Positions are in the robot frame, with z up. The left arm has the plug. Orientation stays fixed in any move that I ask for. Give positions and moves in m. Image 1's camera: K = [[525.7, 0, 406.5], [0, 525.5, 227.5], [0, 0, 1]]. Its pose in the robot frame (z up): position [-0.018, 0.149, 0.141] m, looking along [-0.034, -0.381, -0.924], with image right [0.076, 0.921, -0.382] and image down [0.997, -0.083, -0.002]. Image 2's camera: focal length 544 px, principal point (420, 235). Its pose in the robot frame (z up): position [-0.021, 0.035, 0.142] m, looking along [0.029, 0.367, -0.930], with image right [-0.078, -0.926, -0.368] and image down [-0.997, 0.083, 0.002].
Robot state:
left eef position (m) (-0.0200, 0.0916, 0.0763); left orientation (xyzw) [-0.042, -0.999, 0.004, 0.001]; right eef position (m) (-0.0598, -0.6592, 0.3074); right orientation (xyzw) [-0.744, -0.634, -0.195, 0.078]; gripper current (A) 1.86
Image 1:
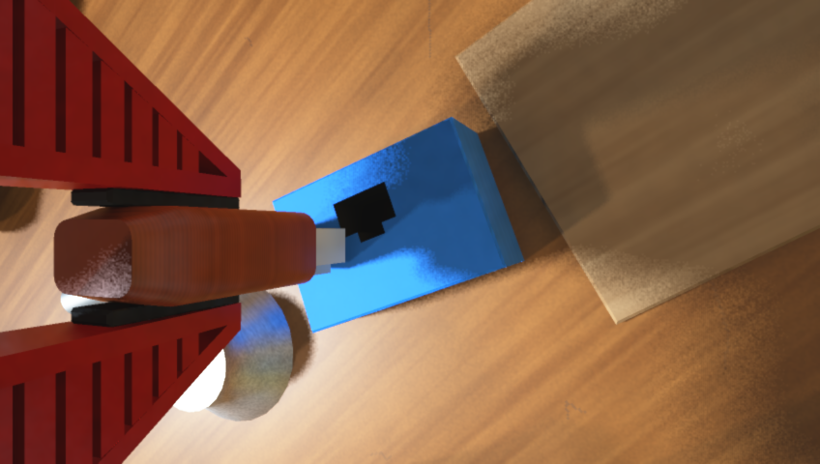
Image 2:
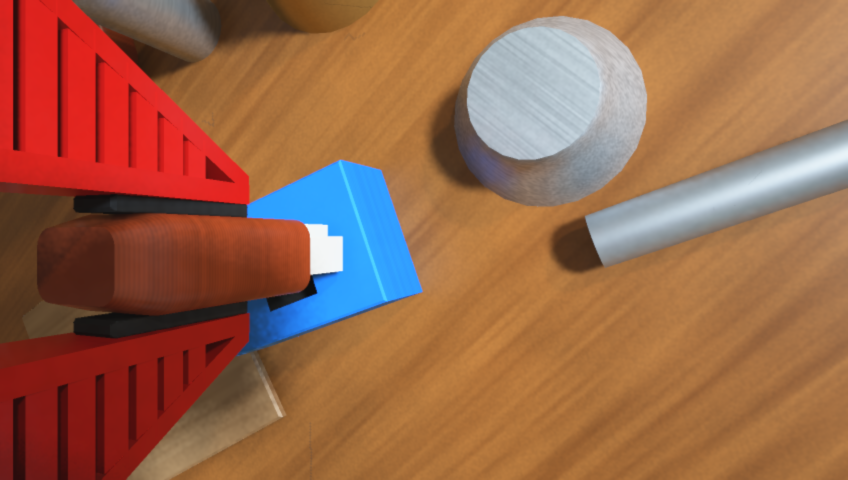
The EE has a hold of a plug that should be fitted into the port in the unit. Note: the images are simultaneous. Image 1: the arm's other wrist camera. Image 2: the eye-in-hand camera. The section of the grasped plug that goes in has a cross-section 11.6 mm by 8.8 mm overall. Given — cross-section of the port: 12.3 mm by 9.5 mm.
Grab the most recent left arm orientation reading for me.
[-0.042, -0.999, 0.004, 0.001]
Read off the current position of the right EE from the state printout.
(-0.0598, -0.6592, 0.3074)
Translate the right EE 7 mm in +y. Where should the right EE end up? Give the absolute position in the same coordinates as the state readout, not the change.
(-0.0598, -0.6522, 0.3074)
